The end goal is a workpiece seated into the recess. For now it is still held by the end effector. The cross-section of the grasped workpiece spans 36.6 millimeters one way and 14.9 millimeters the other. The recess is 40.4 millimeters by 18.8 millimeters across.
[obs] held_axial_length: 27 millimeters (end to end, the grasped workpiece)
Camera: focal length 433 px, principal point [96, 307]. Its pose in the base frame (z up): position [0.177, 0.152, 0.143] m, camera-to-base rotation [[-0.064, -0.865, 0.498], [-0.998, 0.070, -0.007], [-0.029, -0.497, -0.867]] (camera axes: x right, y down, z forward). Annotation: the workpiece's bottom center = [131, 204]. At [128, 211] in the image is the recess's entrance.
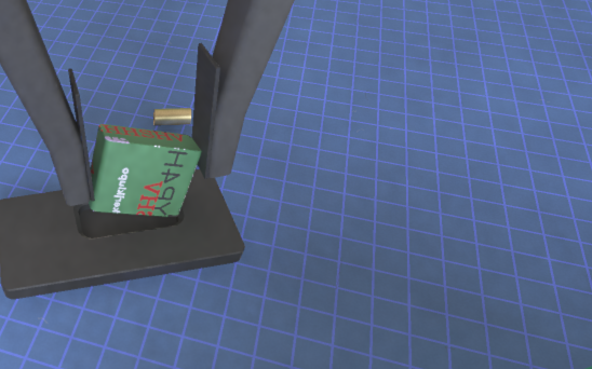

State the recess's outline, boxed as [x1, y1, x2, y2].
[76, 188, 181, 236]
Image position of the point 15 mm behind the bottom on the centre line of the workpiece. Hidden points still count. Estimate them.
[141, 169]
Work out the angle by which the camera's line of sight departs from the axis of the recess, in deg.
42
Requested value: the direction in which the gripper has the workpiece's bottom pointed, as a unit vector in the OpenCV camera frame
[-0.19, 0.73, 0.66]
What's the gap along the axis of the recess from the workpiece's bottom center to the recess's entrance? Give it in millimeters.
6.6 mm
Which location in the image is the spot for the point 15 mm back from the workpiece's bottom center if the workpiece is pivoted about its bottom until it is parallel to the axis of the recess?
[133, 176]
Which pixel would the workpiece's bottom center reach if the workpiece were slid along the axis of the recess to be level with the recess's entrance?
[131, 215]
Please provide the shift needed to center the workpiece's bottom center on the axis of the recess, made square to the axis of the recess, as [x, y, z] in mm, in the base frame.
[2.5, 1.0, 0.0]
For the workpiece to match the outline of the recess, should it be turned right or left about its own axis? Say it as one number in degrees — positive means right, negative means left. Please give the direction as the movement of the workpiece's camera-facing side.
0
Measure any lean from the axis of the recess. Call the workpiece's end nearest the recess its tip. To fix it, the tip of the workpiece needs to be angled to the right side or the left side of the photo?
It needs to be angled to the right side.
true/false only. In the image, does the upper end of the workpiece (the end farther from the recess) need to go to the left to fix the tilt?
true
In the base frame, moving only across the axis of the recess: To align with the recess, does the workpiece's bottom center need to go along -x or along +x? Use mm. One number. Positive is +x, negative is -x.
2.5
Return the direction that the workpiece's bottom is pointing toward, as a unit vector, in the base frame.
[-0.29, 0.24, -0.93]
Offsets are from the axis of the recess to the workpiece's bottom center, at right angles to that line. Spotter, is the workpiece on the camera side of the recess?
Yes
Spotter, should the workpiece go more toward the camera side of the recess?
No
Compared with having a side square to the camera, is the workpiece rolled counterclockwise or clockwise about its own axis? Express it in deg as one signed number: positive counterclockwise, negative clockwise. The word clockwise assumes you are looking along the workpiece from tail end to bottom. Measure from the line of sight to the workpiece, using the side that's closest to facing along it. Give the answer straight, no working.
23
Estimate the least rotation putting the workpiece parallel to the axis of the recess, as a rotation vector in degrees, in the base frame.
[-14, -17, 0]
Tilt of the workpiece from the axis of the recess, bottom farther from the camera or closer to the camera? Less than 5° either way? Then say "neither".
closer
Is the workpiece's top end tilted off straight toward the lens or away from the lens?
Away from the lens, 19 degrees.
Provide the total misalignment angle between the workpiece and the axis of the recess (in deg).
22
